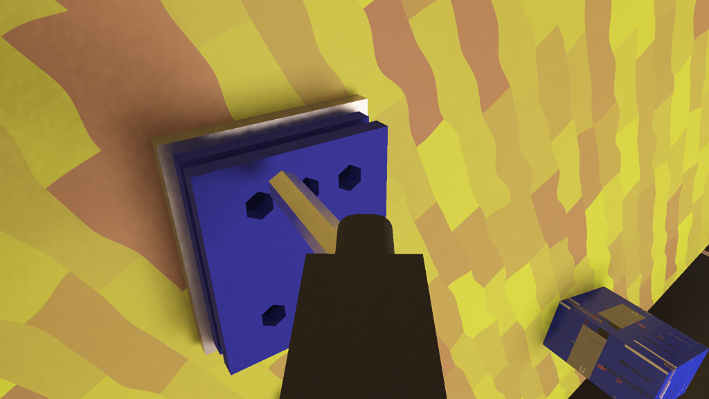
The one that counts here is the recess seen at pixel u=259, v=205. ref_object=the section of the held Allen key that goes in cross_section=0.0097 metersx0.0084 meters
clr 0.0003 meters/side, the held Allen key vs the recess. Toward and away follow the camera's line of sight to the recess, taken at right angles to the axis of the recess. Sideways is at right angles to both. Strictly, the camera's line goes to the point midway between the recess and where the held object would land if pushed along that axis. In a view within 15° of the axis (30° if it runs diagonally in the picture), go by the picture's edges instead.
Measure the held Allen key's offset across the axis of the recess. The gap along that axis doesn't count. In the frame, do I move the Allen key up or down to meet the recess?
down
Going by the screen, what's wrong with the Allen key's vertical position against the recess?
It's high
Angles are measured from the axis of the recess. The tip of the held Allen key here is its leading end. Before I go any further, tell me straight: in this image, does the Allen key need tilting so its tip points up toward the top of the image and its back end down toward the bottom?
No
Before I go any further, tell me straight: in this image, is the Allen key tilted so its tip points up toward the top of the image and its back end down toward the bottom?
Yes
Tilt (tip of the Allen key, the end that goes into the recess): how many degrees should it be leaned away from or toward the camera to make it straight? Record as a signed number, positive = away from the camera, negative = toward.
-3°
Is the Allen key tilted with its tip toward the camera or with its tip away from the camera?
It's tilted 3° with its tip away from the camera.
